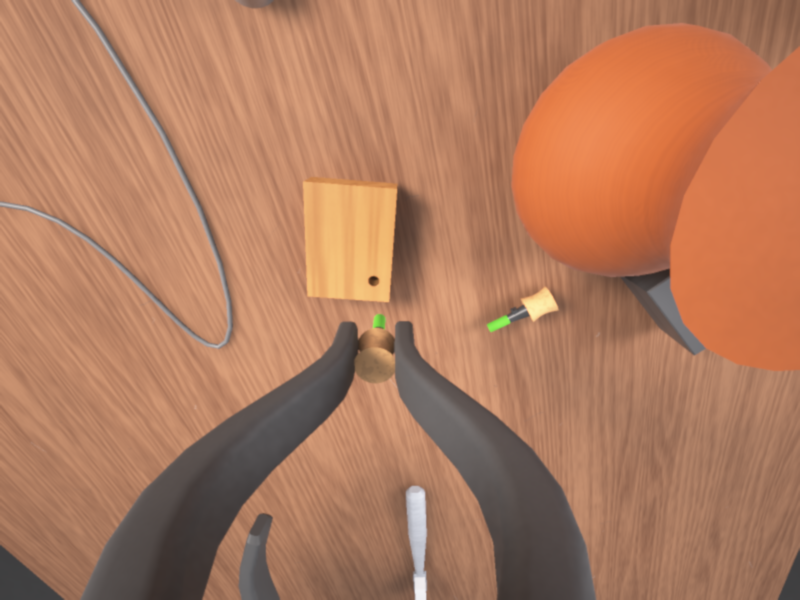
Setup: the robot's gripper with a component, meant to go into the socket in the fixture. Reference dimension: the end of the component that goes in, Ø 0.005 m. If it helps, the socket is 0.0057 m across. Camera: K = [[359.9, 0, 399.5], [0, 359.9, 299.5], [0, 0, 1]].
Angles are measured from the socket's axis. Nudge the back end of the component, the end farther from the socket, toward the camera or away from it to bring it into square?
Away from it

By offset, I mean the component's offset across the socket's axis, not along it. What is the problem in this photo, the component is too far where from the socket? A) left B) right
B

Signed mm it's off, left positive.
-5.2 mm

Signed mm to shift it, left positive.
5.2 mm

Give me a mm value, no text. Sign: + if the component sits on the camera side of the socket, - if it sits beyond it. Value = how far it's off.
-5.0
